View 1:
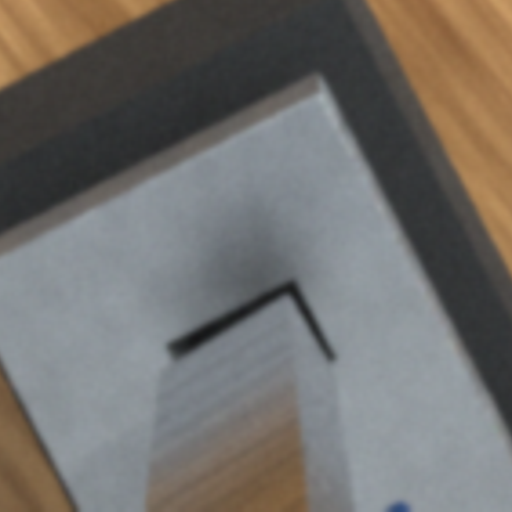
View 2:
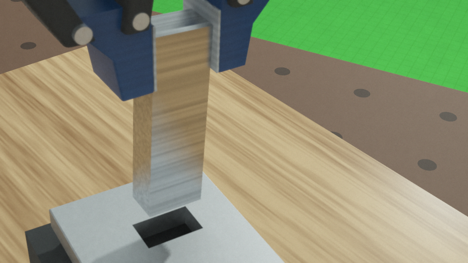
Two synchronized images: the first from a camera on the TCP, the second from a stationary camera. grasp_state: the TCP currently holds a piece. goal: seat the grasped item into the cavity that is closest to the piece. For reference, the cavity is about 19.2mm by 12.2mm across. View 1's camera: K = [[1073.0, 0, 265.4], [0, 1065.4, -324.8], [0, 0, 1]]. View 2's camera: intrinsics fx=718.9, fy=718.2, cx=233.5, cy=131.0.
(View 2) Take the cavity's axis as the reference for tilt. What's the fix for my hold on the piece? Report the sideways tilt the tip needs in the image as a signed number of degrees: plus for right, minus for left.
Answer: 2°
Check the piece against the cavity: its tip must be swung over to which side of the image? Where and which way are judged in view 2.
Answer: Right
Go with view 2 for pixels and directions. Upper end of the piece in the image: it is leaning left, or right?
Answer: right
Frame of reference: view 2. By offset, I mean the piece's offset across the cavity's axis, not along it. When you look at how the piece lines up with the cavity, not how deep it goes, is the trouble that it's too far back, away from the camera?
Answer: Yes
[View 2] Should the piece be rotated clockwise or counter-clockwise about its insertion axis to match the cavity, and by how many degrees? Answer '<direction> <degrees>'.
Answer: clockwise 3
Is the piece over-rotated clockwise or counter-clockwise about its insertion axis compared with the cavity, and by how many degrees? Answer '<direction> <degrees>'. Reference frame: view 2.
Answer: counter-clockwise 3
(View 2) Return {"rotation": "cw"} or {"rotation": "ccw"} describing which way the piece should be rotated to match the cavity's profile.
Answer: {"rotation": "cw"}
